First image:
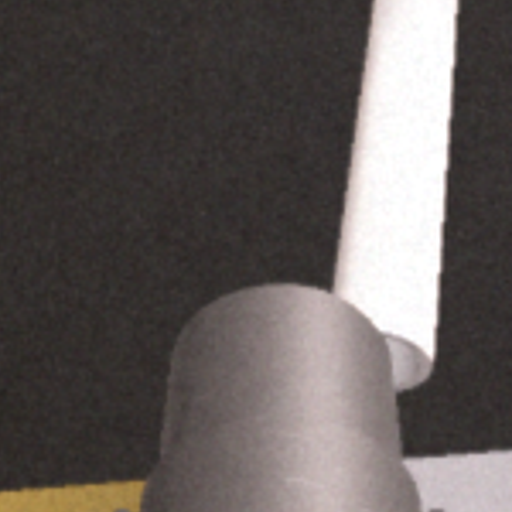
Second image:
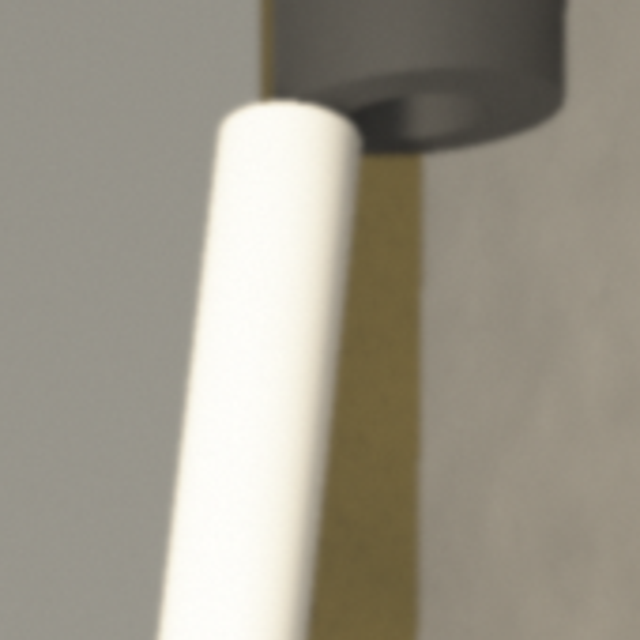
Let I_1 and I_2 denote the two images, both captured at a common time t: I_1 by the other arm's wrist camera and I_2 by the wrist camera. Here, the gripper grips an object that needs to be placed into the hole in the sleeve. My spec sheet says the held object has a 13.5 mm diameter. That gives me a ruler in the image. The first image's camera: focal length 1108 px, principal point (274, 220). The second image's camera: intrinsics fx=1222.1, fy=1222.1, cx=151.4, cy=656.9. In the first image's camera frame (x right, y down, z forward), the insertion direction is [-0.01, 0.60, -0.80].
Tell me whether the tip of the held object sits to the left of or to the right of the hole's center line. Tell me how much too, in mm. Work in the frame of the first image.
Right, 12.0 mm

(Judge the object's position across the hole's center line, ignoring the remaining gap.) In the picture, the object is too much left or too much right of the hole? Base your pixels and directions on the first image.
Too much right

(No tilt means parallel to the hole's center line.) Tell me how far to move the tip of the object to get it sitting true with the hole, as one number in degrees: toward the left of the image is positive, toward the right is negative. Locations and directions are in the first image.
-9°

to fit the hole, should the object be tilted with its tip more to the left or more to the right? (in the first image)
right

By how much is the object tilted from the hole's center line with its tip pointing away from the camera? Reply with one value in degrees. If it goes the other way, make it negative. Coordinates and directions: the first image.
11

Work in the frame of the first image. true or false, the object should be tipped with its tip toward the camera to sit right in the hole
true

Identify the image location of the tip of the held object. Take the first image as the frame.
(377, 361)

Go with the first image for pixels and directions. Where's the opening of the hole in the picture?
(281, 368)

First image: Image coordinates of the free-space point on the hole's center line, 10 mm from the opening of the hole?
(281, 314)

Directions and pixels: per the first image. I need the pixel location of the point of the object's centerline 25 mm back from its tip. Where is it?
(392, 214)

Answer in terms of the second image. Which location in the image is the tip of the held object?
(290, 141)

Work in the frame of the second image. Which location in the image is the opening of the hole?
(415, 117)

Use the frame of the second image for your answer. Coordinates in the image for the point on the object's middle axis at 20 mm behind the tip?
(266, 342)

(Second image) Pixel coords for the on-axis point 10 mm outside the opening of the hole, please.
(414, 225)

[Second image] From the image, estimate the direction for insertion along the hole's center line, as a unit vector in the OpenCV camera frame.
[-0.02, -0.99, -0.13]

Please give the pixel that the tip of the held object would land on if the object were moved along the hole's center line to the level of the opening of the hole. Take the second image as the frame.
(289, 121)

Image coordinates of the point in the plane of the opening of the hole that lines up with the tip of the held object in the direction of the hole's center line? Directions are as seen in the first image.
(378, 371)
